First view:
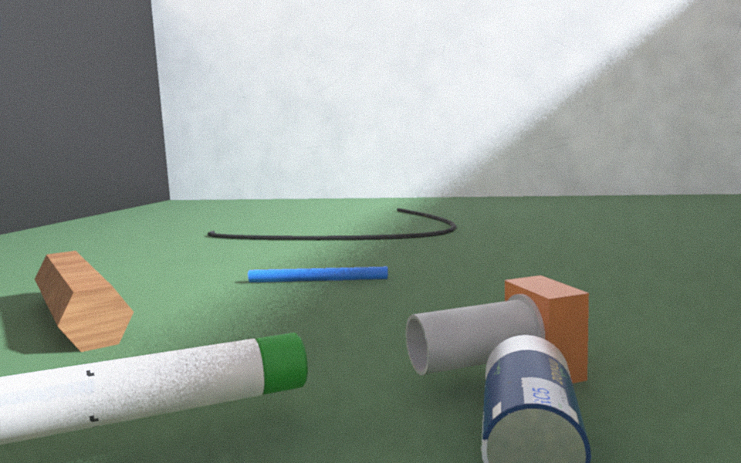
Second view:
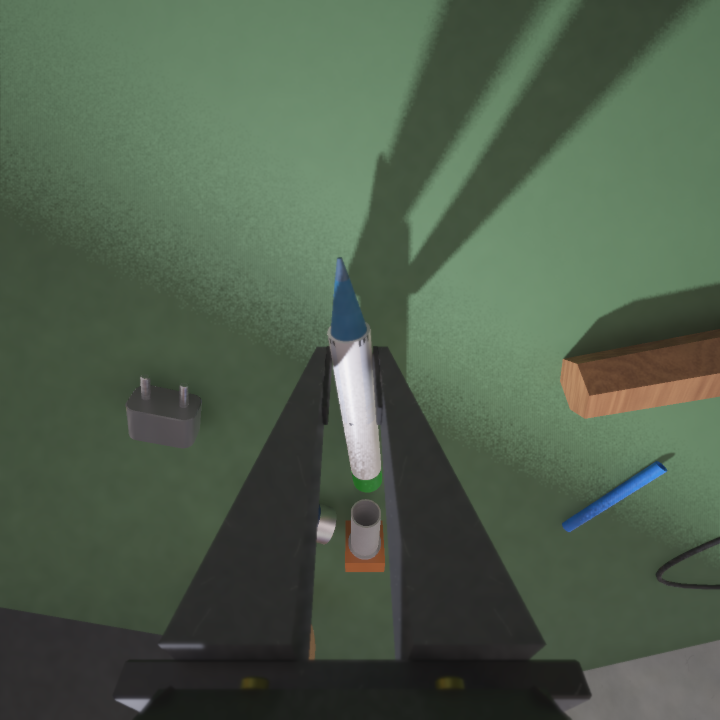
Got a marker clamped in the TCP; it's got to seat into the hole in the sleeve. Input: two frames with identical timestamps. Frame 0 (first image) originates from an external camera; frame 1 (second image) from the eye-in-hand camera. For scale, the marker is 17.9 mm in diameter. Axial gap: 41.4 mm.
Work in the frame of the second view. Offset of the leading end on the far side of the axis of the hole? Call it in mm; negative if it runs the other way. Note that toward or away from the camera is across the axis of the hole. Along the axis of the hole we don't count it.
-1
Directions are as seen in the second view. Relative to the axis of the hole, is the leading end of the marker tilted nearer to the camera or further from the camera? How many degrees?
further, 2 degrees
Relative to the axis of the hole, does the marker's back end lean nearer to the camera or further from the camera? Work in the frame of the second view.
nearer
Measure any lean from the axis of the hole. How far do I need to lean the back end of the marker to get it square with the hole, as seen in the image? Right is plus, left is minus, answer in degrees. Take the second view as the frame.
5°
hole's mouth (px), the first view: [416, 344]
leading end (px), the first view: [300, 359]
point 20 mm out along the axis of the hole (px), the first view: [362, 353]
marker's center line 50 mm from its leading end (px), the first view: [138, 387]
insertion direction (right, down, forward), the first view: [0.95, -0.09, 0.30]
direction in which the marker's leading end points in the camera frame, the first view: [0.91, -0.08, 0.40]
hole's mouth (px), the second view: [366, 513]
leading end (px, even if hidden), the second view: [367, 480]
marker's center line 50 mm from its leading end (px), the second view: [361, 427]
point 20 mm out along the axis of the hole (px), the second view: [366, 497]
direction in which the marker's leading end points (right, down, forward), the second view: [0.10, 0.75, 0.65]
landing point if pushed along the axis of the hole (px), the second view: [366, 514]
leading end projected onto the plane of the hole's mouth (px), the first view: [416, 341]
